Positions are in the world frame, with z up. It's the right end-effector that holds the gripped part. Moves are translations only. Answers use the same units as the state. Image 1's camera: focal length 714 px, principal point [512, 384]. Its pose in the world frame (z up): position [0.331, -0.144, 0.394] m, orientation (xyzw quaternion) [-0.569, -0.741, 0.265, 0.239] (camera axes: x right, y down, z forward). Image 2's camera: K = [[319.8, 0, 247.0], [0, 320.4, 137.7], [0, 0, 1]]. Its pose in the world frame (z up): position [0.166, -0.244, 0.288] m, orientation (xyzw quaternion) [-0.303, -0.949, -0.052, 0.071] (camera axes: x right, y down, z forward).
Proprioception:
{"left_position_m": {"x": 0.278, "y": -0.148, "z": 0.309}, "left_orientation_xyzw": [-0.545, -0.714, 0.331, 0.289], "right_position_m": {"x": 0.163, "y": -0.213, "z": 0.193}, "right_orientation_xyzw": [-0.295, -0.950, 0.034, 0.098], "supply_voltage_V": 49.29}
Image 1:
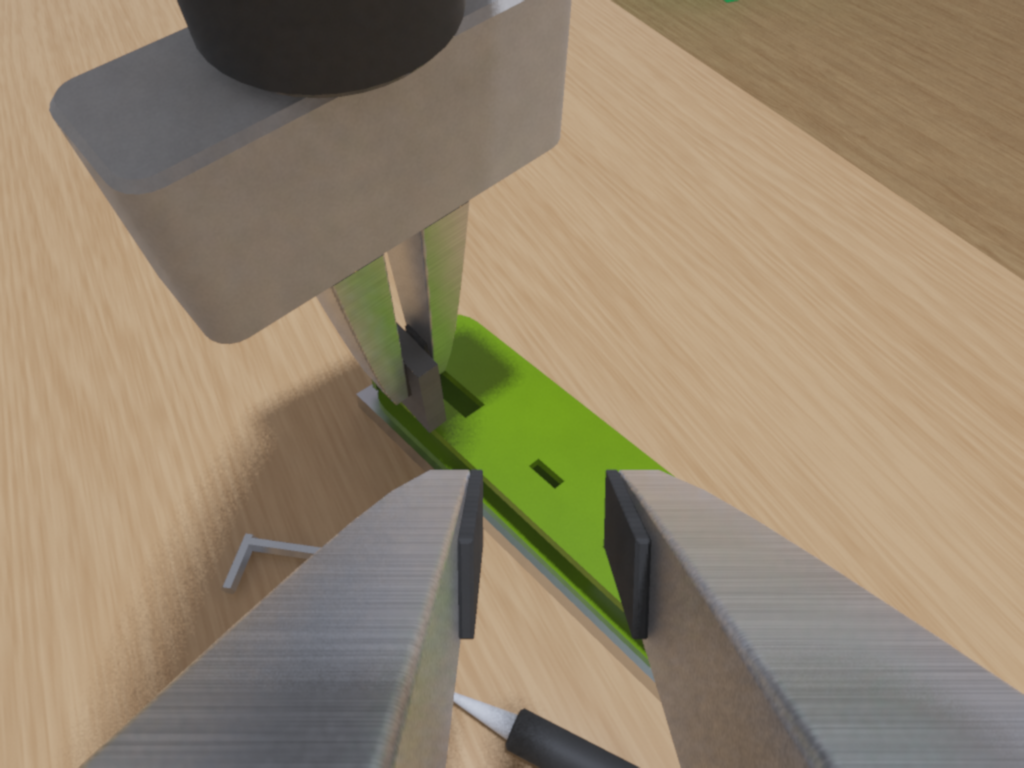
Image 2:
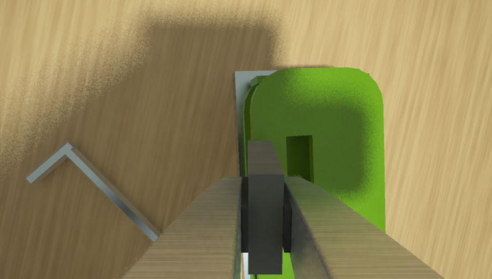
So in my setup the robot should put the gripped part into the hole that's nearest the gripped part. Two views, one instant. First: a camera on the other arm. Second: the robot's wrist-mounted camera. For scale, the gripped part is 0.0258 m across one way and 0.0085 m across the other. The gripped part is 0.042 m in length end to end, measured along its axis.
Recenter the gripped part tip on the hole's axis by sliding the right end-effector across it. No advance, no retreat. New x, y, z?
{"x": 0.149, "y": -0.203, "z": 0.193}
